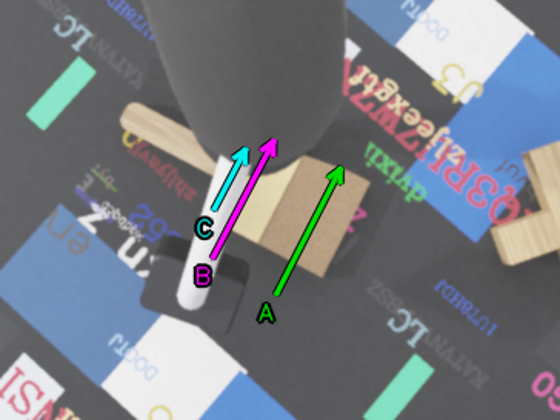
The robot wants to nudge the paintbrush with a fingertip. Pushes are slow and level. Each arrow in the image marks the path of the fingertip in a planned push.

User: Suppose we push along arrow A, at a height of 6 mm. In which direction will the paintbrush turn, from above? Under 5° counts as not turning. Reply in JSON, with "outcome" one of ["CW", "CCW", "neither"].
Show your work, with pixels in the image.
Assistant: The push goes from (276, 293) to (340, 168).
In the image, it goes mostly up.
The center of mass is at (260, 184).
The push's line passes right of the center of mass.
Pushing up, right of the center of mass, turns it counterclockwise.
Answer: {"outcome": "CCW"}
